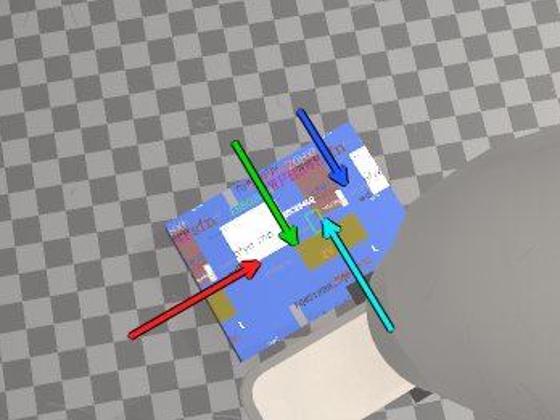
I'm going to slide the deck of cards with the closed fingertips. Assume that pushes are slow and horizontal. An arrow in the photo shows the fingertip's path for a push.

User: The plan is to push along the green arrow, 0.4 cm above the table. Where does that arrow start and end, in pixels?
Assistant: From [235, 143] to [294, 242]

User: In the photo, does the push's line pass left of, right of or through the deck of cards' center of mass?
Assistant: Through it

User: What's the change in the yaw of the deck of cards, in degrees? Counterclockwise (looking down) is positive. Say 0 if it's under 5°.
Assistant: 0
